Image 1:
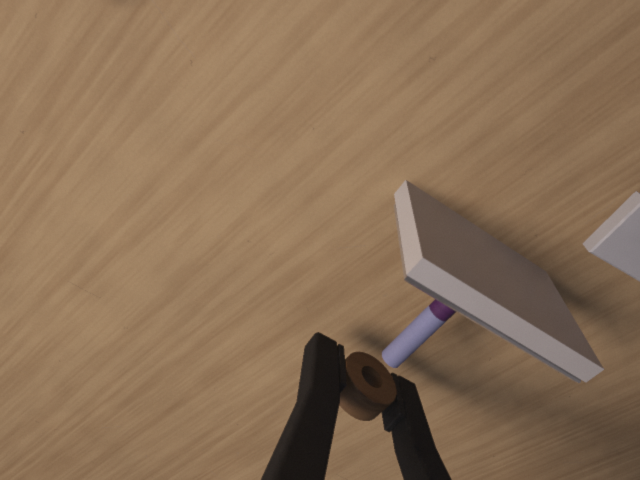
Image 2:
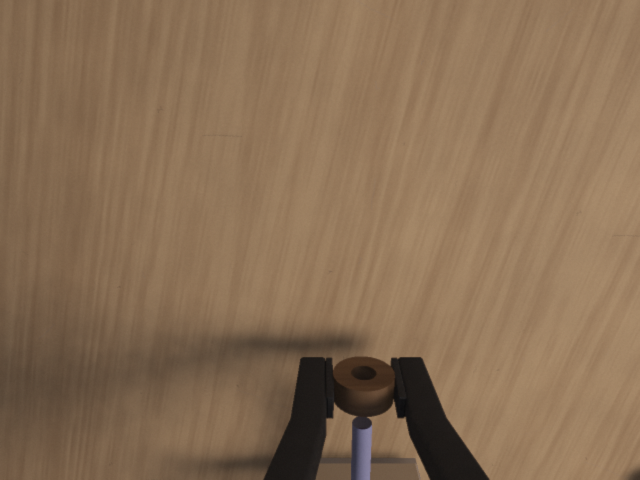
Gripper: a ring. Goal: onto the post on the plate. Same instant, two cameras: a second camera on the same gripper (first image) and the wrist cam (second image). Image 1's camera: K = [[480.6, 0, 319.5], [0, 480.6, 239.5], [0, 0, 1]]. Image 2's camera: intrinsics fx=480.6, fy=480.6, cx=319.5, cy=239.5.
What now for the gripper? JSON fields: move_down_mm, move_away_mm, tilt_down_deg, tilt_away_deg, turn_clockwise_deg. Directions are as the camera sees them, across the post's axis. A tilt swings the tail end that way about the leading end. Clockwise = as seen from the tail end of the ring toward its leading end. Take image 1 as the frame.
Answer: {"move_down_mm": 0.0, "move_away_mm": 0.0, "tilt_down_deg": 0, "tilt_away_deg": 0, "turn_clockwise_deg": 0}
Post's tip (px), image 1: [390, 359]
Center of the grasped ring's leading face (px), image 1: [372, 376]
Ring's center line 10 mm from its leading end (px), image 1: [355, 392]
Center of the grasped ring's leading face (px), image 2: [362, 397]
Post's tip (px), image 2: [362, 422]
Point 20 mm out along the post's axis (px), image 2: [363, 375]
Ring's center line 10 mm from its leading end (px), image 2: [363, 373]
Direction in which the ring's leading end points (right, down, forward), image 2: [0.00, 0.95, 0.31]
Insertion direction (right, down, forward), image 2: [0.00, 0.95, 0.30]
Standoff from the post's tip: 11 mm
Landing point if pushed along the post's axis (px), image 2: [362, 422]
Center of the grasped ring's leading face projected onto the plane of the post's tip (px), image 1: [390, 358]

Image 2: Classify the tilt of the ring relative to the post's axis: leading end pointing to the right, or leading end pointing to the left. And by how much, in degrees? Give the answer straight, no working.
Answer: 0°
